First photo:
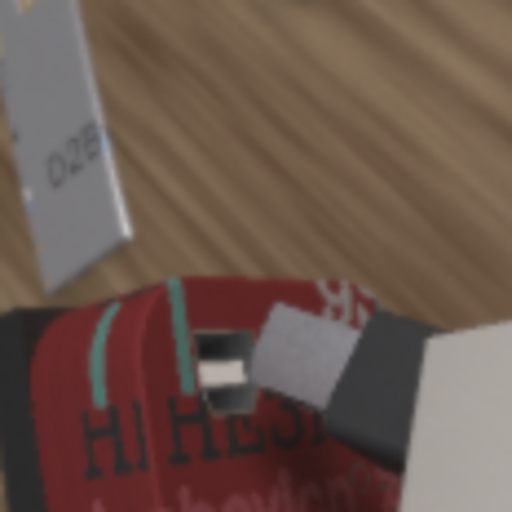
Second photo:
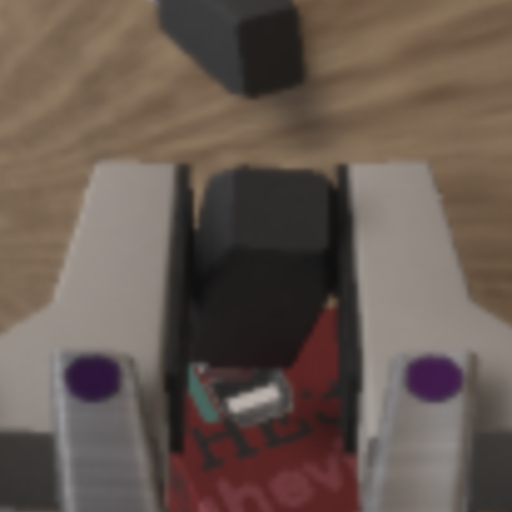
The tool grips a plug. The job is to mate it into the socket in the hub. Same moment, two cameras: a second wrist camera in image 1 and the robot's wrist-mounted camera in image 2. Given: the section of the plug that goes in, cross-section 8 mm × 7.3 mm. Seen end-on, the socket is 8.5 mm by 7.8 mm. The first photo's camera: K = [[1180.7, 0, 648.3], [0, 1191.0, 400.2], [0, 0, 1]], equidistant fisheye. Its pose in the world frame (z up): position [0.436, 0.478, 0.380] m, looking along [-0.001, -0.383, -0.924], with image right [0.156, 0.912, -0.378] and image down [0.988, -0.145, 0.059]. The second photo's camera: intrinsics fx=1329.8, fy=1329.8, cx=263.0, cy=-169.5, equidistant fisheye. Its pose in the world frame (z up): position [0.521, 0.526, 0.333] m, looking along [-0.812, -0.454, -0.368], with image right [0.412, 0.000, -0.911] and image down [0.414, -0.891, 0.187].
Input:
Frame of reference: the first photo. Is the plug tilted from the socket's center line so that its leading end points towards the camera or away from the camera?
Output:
away
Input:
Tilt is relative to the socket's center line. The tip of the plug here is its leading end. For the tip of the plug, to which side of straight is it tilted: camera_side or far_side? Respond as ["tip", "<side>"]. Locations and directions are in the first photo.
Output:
["tip", "far_side"]
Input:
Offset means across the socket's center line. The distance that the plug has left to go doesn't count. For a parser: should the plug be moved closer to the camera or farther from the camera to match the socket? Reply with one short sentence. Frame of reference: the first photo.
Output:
It should be moved farther from the camera.
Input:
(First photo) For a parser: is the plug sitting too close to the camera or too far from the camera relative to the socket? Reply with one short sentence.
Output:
It is too close to the camera.
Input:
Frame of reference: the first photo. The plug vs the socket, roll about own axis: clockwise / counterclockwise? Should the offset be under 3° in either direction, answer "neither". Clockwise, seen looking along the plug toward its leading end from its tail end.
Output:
clockwise
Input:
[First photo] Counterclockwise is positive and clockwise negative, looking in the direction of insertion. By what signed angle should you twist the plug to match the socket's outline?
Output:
+24°
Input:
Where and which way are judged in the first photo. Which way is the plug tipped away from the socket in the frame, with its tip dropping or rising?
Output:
rising
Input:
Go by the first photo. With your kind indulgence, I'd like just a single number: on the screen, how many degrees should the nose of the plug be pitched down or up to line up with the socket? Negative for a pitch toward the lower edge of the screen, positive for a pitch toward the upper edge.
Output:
-24°
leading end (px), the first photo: (280, 354)
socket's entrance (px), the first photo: (228, 371)
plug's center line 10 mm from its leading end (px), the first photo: (360, 384)
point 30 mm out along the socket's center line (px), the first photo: (479, 316)
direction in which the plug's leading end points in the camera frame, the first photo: [-0.88, -0.28, 0.39]
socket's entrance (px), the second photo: (253, 394)
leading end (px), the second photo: (226, 350)
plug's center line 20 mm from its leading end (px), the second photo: (247, 294)
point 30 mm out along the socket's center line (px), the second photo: (252, 221)
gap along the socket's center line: 9.9 mm
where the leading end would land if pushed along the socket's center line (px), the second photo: (228, 402)
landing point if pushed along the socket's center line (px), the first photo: (206, 371)
